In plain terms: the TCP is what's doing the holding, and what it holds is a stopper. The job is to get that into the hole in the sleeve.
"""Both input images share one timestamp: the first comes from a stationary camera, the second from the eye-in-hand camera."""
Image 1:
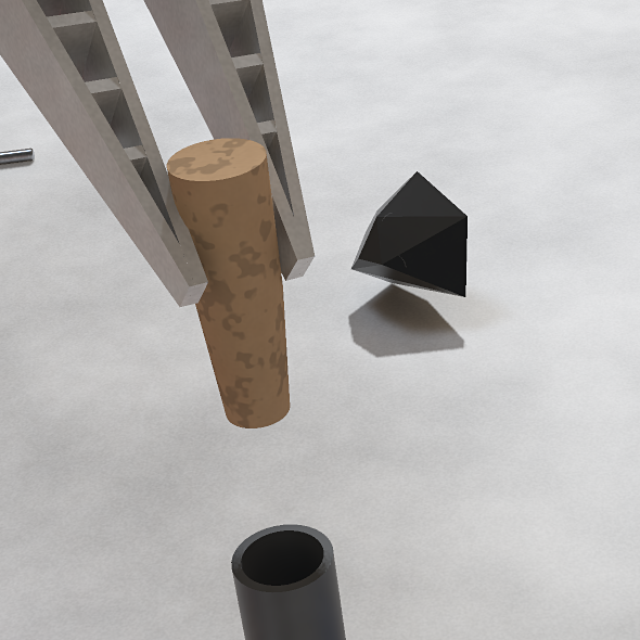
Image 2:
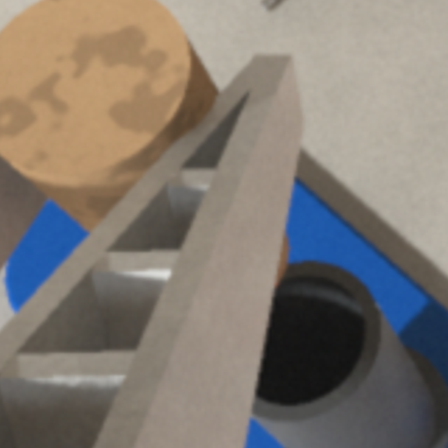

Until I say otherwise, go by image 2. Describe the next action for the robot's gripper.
It's lined up and straight, so push it straight in.

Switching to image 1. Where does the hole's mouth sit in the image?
(282, 557)

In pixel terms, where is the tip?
(258, 409)

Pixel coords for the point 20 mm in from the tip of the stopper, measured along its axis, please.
(238, 293)

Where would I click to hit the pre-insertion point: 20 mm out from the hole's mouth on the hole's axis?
(265, 456)

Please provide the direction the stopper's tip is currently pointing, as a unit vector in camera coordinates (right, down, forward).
[0.09, 0.86, 0.51]

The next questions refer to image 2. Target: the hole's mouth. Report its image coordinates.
(298, 339)

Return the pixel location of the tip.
(232, 257)

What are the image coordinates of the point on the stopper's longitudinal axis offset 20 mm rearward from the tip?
(169, 182)

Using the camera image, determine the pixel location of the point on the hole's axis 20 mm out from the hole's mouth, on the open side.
(254, 285)

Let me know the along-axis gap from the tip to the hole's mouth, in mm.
28.6 mm

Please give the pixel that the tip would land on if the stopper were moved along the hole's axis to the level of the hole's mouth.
(298, 339)

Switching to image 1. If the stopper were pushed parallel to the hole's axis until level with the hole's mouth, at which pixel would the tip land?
(282, 557)

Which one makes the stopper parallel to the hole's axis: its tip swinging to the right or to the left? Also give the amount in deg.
0°
